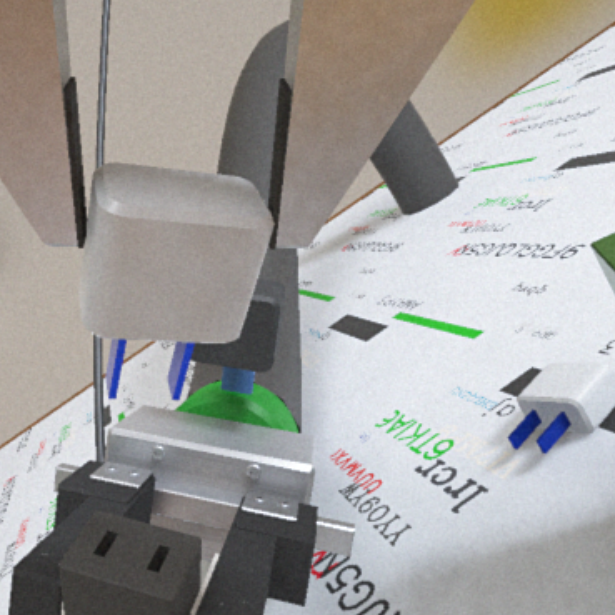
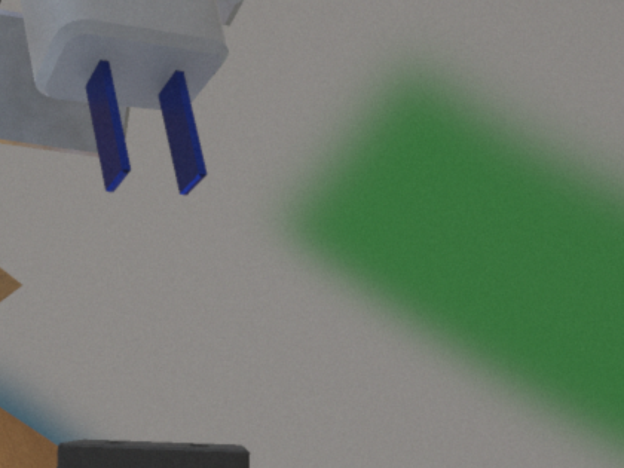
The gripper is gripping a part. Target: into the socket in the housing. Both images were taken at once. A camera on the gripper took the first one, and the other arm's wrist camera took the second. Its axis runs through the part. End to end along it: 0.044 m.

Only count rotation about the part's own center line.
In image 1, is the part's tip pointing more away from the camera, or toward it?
Away
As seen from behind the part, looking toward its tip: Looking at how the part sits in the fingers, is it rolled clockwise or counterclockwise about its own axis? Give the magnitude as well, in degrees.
10.3 degrees counterclockwise
